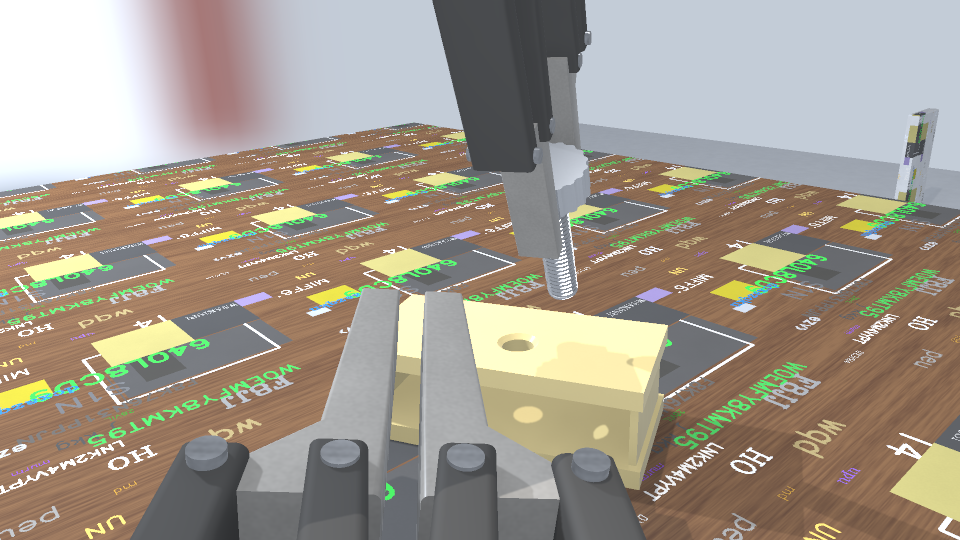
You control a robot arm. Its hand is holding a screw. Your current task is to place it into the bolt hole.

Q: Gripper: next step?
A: Tilt the screw's rear end 6.5° right and 22.6° farther from the camera, pivoting on its tip. Move the screw 18 mm left and 3 mm farther from the camera. Then guide it straight in.
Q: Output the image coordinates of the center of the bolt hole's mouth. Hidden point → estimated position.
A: (517, 342)
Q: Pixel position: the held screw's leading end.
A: (562, 289)
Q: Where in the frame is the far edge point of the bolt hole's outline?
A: (518, 335)
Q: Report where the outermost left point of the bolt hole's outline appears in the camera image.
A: (502, 342)
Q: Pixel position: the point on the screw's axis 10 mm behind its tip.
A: (560, 271)
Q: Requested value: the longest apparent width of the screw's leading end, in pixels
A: 29
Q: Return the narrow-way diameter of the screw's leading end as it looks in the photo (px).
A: 21
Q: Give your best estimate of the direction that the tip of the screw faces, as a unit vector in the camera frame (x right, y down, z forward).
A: [0.18, 0.72, 0.67]
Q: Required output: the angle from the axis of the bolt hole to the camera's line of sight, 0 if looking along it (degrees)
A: 63.7
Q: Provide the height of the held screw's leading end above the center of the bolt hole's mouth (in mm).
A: 24
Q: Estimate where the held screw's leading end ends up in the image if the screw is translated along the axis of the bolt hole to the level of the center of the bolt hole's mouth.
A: (562, 345)
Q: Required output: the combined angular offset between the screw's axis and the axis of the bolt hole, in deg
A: 23.5
